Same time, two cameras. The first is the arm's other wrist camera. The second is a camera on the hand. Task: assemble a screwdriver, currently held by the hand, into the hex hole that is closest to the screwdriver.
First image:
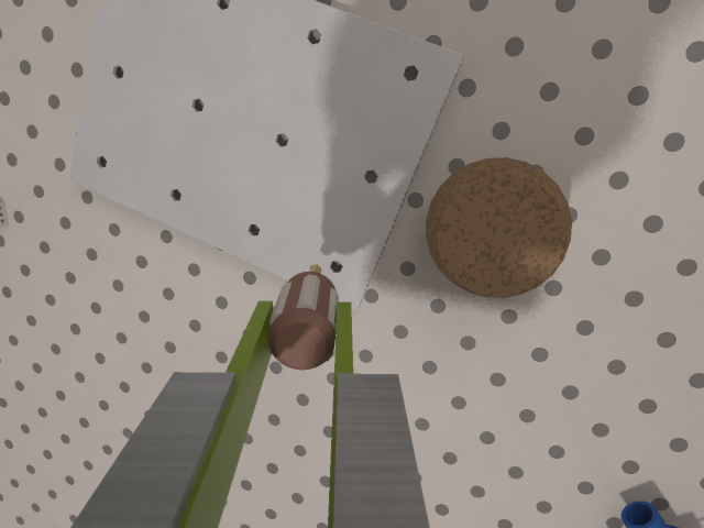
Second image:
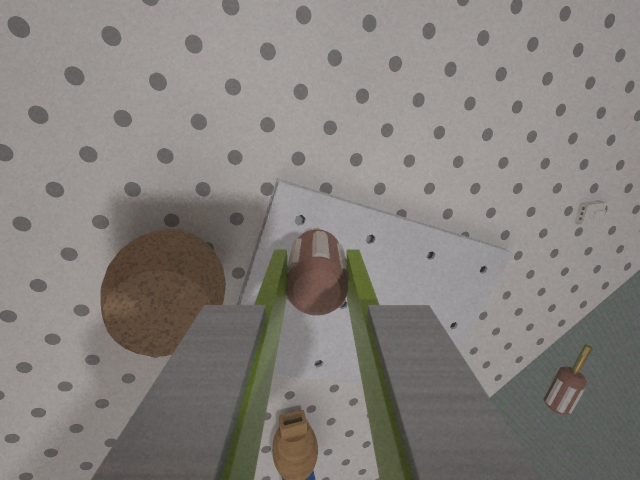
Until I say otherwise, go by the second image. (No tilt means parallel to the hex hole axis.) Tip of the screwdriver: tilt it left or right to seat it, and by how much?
Left by 14.3°

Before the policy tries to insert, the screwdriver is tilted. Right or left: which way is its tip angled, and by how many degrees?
Right, 14.3 degrees

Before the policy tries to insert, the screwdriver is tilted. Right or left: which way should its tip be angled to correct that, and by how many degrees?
Left, 14.3 degrees

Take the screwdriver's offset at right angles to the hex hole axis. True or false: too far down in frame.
True

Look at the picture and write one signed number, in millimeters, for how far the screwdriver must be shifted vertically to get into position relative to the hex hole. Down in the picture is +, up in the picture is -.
-2.2 mm

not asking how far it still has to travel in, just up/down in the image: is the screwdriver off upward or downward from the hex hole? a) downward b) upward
a

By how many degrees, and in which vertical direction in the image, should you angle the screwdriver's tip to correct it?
4.8° up

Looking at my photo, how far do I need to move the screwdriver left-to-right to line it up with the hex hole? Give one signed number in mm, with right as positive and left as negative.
-6.0 mm

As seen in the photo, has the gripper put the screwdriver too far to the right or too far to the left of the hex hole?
It has put it too far to the right.
